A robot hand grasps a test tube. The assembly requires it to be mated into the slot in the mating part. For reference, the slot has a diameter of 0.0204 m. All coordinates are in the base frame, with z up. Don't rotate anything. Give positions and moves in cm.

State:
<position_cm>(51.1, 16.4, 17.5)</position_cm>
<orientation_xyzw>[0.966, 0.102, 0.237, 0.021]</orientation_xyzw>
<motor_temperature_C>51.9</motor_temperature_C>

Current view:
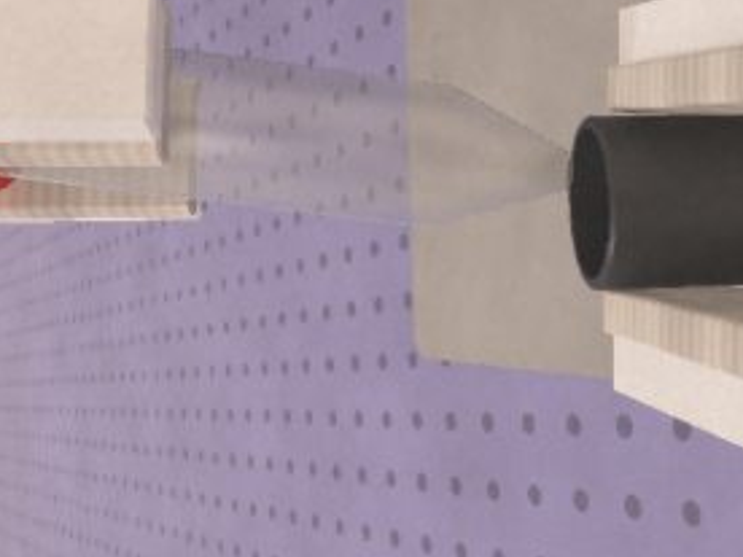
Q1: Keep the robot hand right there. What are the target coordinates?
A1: (51.1, 16.4, 17.5)
